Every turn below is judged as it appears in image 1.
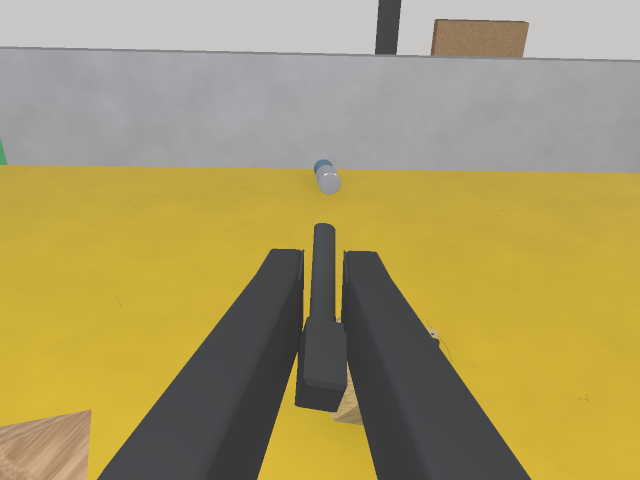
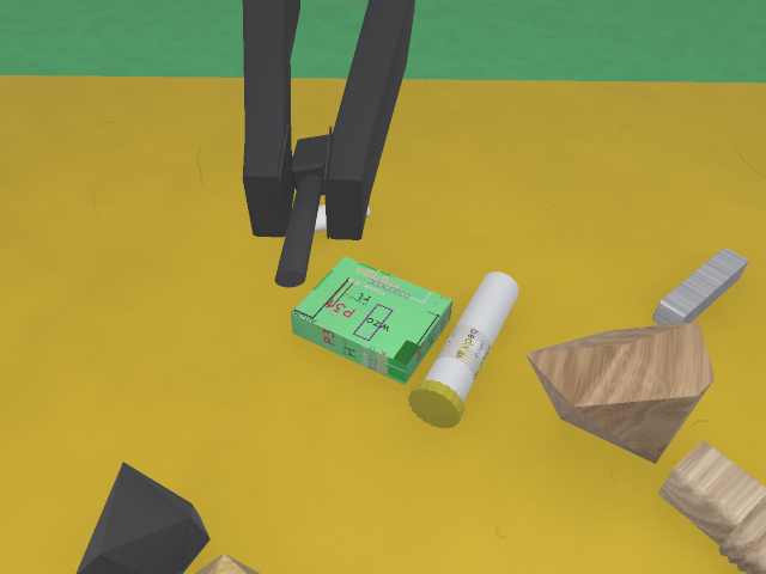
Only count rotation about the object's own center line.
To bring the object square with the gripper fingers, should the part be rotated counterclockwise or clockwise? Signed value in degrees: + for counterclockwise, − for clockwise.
12

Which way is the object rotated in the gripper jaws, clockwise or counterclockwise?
clockwise

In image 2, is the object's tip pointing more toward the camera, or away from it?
toward
